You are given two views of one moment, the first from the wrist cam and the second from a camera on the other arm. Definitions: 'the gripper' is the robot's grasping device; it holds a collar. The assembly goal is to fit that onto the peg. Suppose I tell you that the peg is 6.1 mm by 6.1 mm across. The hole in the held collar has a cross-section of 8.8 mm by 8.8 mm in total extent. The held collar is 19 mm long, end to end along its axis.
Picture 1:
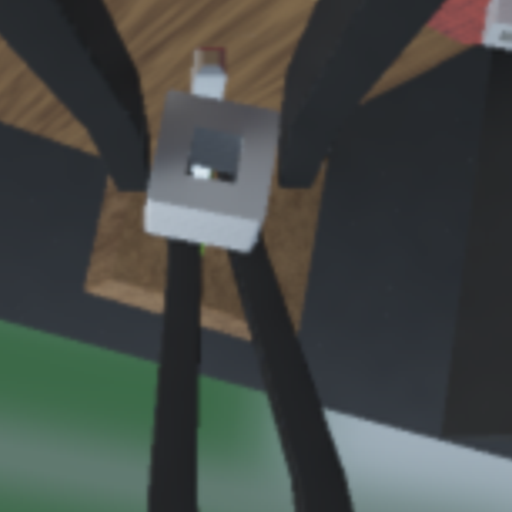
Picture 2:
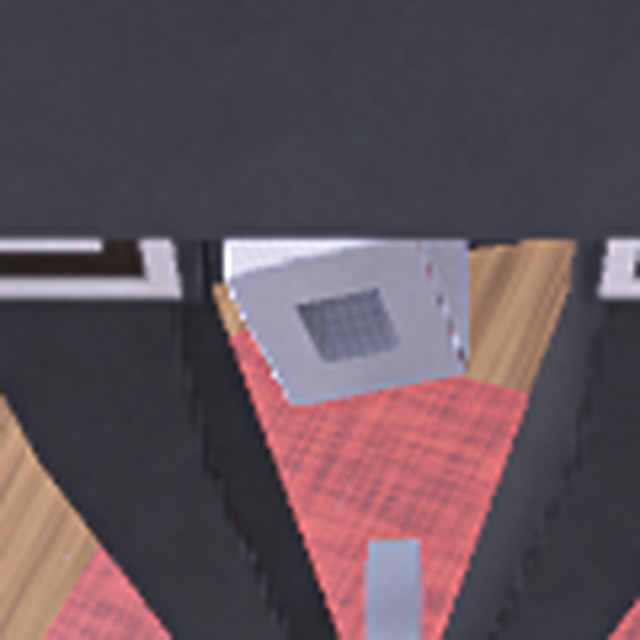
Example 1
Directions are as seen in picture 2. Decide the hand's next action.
Twist the collar 11° counterclockwise, as seen from its tail end. Shift the collar 5.5 mm right and 29.2 mm farther from the camera. Then slide it straight on.
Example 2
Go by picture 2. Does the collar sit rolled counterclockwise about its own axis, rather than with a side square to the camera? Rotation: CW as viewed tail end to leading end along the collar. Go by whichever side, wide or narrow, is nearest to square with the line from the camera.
No
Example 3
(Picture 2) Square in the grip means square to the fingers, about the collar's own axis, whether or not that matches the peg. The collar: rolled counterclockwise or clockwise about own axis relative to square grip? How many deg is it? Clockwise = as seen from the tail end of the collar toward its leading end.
Clockwise, 11°
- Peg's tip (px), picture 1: x=211, y=58
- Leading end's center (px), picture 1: x=207, y=191
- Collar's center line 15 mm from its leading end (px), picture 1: x=213, y=163
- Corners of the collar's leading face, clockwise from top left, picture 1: x=163, y=130, x=268, y=151, x=250, y=252, x=144, y=232
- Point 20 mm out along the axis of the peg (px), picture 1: x=217, y=8
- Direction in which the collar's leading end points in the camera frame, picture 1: [-0.08, 0.20, 0.98]
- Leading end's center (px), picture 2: x=349, y=327
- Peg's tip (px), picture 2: x=395, y=546
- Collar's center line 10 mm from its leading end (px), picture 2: x=352, y=248
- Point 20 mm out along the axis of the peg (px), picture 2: x=397, y=406
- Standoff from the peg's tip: 5.5 mm
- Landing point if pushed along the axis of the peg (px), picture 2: x=348, y=371
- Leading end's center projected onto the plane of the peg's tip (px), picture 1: x=205, y=200
